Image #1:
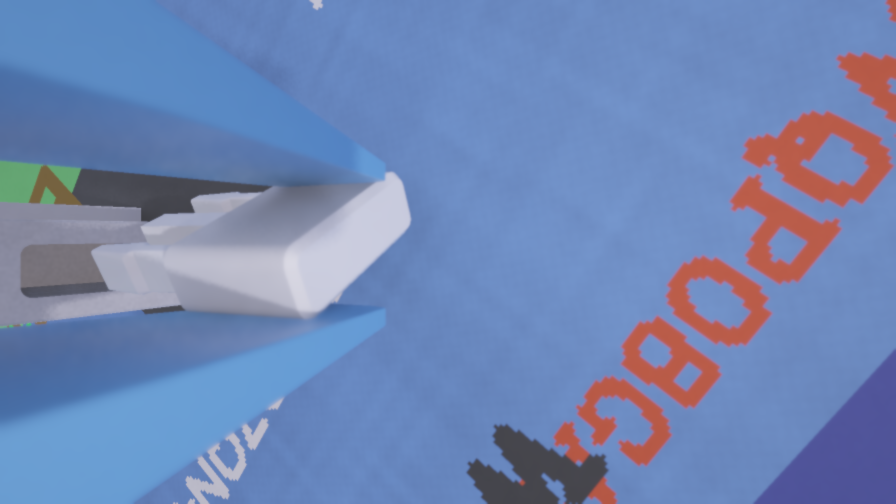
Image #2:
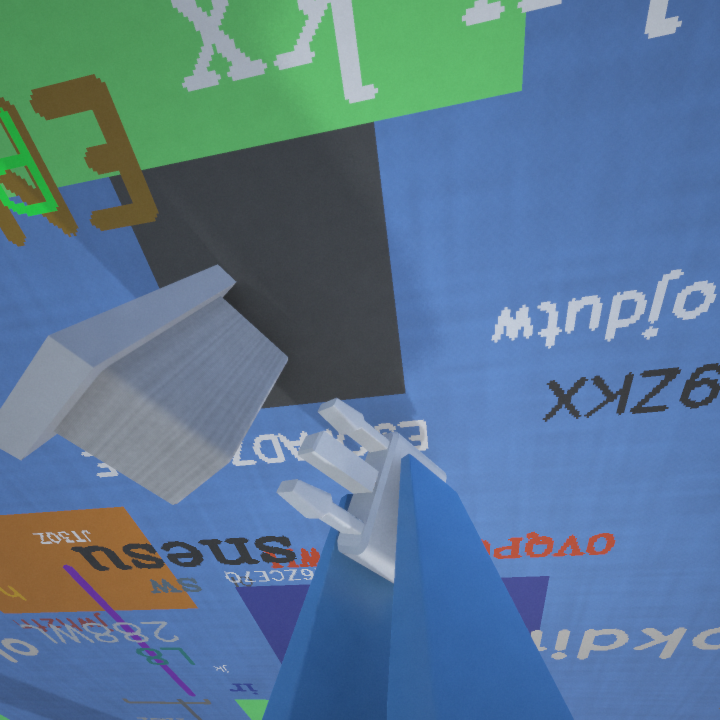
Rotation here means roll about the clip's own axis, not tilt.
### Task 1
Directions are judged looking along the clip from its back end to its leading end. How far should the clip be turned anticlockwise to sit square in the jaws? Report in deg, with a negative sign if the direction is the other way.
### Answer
-26

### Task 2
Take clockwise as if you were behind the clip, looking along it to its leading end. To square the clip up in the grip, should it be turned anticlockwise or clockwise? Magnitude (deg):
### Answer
clockwise, 26°
